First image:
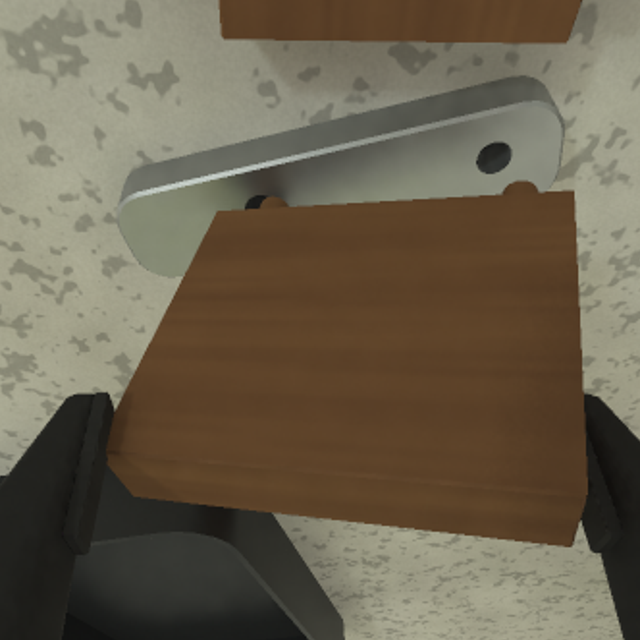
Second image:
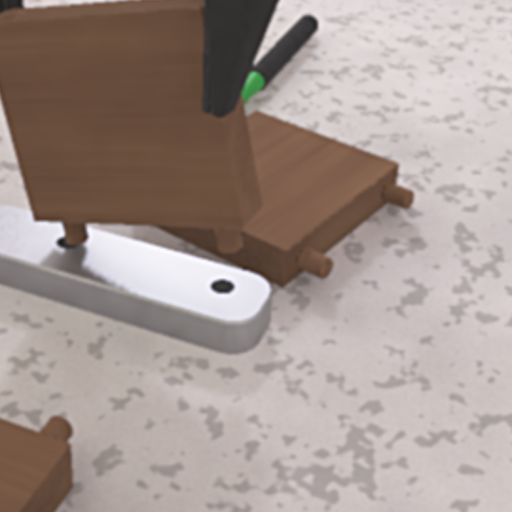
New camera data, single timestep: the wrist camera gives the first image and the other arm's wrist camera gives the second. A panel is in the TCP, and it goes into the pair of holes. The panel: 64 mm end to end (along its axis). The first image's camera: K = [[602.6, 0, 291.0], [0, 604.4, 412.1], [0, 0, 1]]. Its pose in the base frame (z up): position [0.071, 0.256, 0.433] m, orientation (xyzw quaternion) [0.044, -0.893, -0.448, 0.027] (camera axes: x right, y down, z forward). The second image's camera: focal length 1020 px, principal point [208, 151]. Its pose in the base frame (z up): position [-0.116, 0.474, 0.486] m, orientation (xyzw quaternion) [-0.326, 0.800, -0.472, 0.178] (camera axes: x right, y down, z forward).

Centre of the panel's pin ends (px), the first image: [390, 201]
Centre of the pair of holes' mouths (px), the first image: [373, 184]
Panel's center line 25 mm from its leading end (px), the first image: [368, 291]
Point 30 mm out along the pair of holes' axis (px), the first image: [389, 287]
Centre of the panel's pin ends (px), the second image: [151, 244]
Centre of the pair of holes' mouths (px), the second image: [142, 263]
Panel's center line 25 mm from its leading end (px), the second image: [131, 158]
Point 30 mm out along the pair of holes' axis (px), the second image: [142, 166]
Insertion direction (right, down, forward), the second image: [-0.02, 0.87, 0.49]
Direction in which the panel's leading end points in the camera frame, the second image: [0.18, 0.91, 0.36]
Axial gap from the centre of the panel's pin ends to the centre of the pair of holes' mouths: 7 mm
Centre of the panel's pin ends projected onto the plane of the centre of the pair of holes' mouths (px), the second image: [151, 266]
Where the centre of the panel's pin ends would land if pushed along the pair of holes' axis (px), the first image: [386, 181]

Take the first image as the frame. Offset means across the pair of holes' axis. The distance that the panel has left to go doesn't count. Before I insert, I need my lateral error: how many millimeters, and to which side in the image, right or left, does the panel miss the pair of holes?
3 mm, right

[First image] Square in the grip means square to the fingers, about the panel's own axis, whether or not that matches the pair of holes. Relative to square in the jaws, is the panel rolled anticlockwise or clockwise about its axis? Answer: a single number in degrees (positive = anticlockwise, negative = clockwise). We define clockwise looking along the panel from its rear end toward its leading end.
14.2

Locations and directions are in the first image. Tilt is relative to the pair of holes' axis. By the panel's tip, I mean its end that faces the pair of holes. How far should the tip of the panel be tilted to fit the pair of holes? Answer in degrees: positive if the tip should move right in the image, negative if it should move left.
-14.1°

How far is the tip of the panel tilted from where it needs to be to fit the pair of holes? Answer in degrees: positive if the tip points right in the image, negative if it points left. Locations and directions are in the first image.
+14.1°

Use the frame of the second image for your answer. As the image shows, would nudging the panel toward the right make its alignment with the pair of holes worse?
Yes

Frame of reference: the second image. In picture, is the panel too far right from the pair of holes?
Yes
